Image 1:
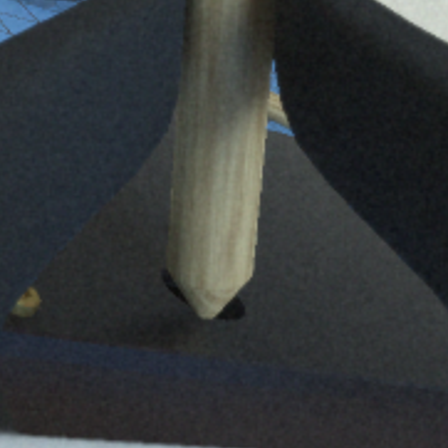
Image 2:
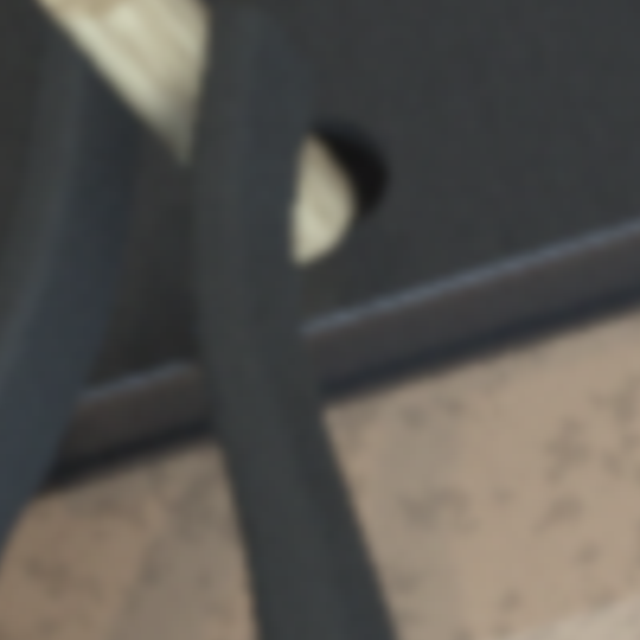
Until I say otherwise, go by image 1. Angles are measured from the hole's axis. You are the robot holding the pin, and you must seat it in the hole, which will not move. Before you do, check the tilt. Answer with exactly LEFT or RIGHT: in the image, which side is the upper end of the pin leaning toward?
LEFT
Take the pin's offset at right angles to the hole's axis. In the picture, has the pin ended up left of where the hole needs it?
No
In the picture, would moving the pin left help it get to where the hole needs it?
Yes
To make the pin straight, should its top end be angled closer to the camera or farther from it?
It should be angled farther from the camera.
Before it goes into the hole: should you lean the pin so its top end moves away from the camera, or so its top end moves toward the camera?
away
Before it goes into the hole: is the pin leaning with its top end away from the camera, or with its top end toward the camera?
toward
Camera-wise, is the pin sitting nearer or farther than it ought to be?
nearer
